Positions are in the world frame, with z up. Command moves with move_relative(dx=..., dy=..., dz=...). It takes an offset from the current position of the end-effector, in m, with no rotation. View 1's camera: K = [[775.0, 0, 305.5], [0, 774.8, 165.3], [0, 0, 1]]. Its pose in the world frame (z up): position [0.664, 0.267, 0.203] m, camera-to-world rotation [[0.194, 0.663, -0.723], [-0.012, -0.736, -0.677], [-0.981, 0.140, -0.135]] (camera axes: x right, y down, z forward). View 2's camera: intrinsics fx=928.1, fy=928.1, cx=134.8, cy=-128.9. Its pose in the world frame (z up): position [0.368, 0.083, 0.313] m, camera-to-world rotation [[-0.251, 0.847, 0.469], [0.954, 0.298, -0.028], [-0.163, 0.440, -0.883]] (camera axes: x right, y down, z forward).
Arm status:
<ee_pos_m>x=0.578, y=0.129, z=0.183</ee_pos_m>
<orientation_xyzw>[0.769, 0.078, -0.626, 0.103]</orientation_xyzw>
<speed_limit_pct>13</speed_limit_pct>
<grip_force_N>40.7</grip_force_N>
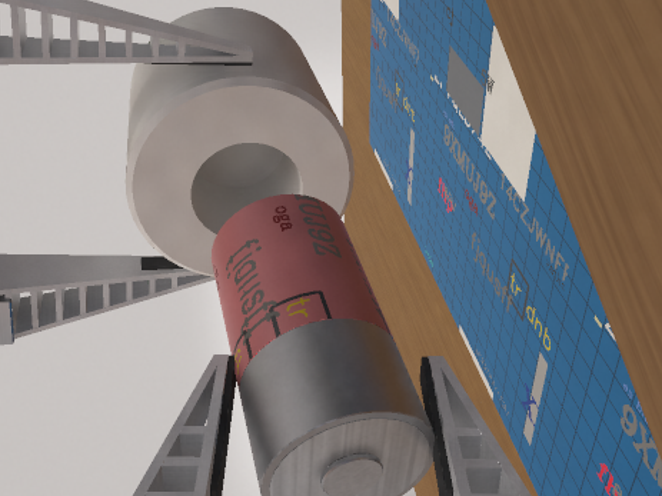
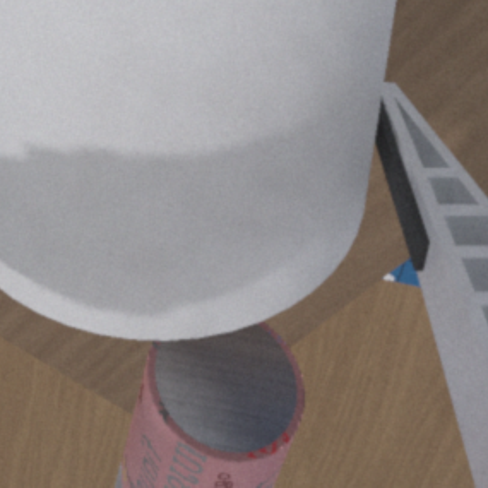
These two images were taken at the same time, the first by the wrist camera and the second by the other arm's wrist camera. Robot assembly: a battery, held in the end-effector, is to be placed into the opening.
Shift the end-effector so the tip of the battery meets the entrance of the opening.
move_relative(dx=-0.052, dy=-0.032, dz=0.002)
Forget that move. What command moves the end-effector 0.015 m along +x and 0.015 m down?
move_relative(dx=0.015, dy=0.000, dz=-0.015)
